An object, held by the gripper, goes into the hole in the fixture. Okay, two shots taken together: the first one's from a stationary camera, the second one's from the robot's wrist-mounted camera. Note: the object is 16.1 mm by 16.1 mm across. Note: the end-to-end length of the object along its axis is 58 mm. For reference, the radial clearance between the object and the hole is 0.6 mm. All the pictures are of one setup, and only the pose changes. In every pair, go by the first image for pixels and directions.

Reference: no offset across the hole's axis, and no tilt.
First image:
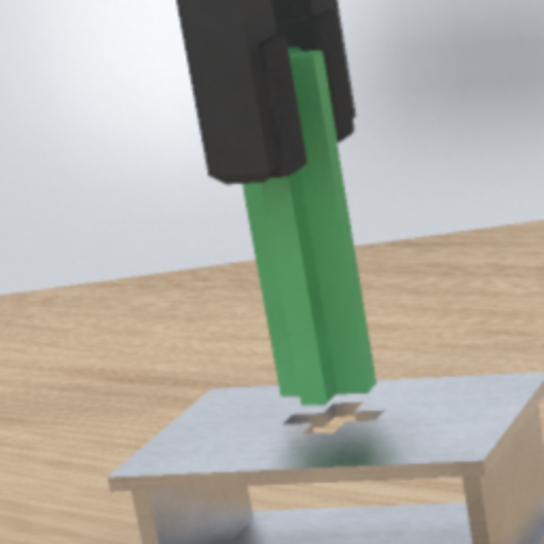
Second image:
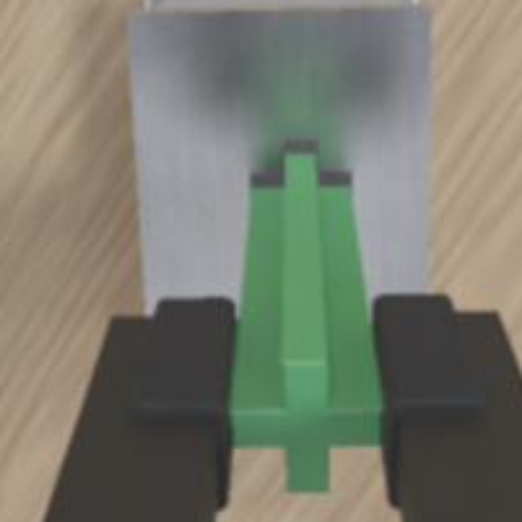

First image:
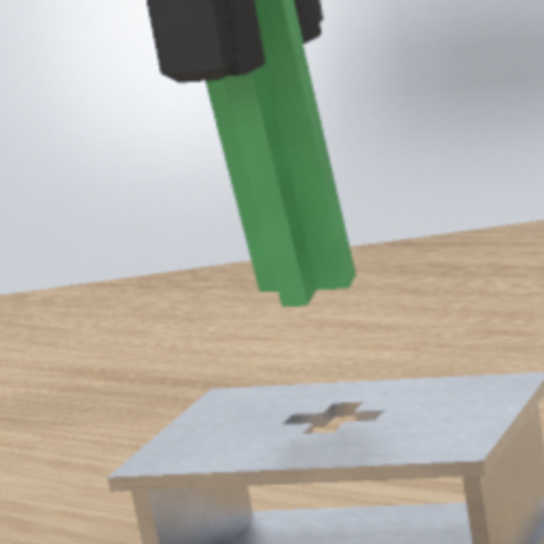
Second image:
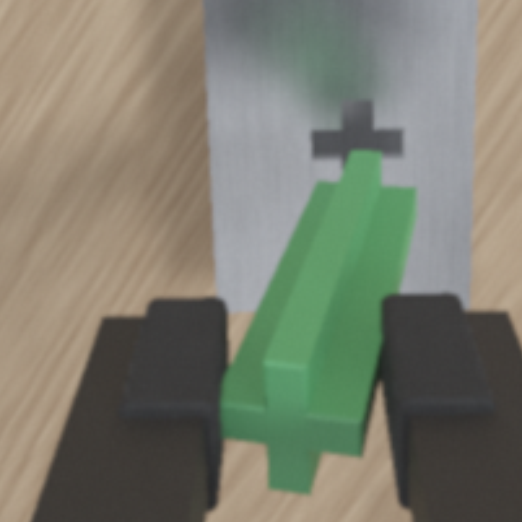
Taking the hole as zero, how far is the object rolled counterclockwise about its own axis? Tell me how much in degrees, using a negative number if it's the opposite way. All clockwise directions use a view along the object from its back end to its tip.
0
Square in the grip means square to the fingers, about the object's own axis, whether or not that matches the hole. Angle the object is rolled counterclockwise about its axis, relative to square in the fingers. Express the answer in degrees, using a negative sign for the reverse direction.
0
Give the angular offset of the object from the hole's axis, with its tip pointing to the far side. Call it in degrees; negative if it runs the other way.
12
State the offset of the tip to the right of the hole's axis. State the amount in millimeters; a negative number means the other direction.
-0.4
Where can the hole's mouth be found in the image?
[333, 417]

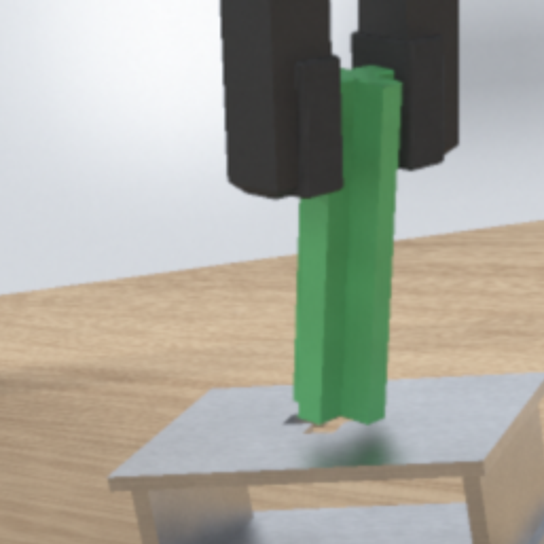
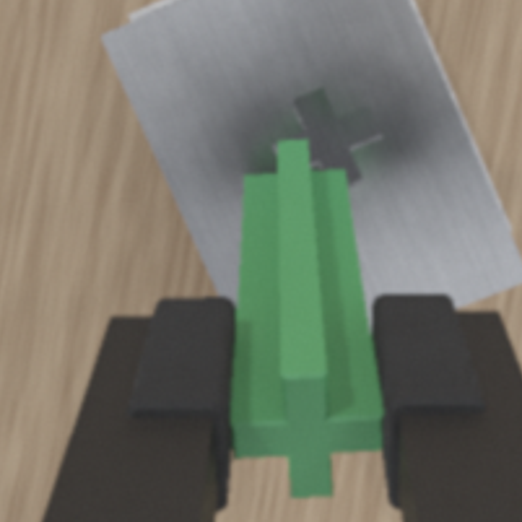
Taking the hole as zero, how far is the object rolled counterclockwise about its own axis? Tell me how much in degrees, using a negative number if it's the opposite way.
-21
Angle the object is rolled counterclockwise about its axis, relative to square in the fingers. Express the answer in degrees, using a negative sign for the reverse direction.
2
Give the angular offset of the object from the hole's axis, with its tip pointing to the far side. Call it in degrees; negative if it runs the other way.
5
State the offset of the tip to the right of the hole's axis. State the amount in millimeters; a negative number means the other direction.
1.1
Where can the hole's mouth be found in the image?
[333, 417]

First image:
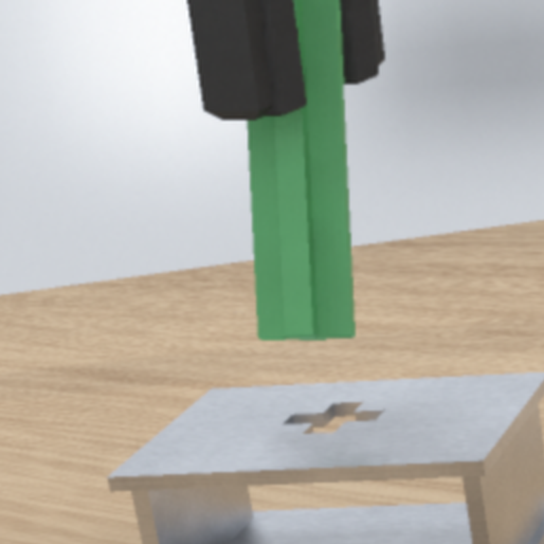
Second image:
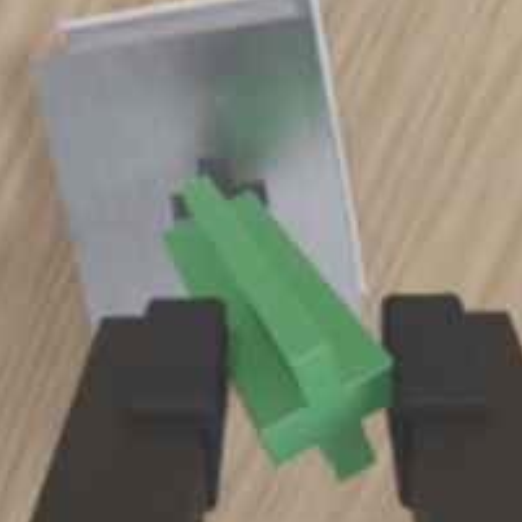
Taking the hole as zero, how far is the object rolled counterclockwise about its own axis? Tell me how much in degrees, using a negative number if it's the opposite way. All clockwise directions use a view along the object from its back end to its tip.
11
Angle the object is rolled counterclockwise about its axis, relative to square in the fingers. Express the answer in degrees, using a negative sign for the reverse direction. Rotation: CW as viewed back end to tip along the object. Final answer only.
20
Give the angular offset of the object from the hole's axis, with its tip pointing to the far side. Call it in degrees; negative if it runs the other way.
-17
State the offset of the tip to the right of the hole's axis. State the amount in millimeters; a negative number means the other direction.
-2.2
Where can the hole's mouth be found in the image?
[333, 417]

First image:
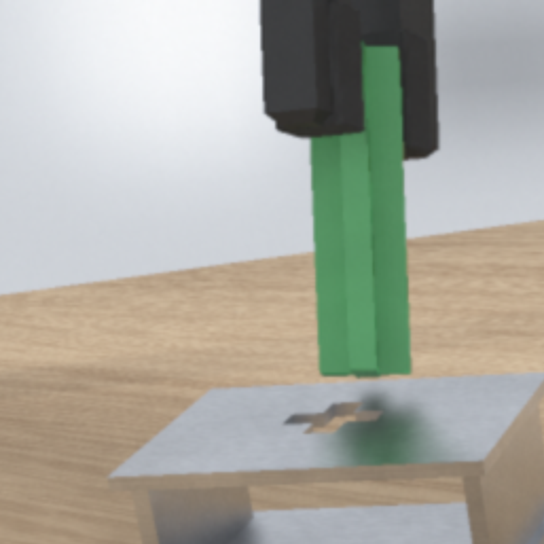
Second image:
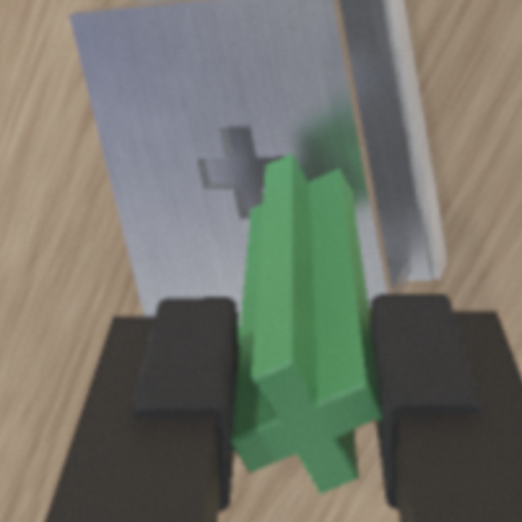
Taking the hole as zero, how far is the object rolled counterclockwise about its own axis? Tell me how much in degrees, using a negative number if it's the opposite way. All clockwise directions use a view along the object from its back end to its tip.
16
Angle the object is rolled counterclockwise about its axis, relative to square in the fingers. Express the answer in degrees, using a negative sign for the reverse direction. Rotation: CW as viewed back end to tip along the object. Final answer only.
25
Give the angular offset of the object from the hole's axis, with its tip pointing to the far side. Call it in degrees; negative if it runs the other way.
-20
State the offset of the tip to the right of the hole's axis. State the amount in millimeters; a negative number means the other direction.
6.8
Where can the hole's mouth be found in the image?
[333, 417]

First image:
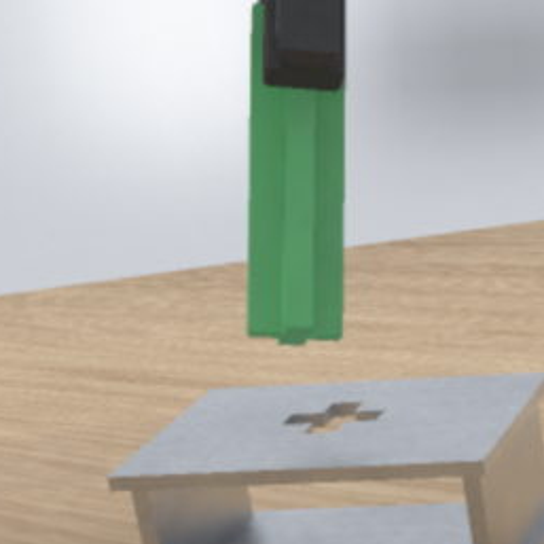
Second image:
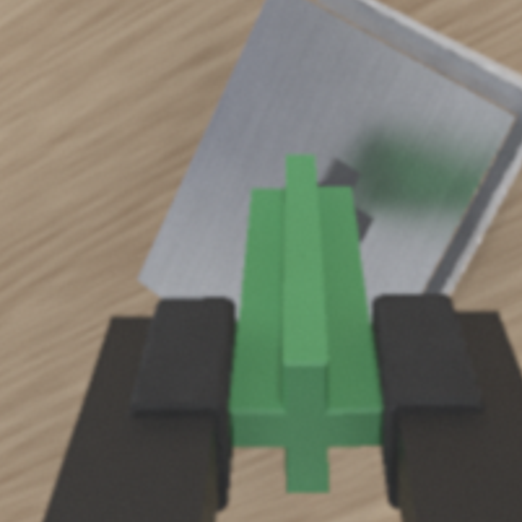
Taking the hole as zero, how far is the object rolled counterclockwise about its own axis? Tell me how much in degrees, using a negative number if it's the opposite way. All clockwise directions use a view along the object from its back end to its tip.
25
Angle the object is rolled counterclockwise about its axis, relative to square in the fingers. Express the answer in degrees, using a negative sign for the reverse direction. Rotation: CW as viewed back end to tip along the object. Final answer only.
0
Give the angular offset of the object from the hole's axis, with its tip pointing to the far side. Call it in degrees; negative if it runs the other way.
-26
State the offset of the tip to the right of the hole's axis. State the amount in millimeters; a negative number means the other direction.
-4.2
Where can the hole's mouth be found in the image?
[333, 417]
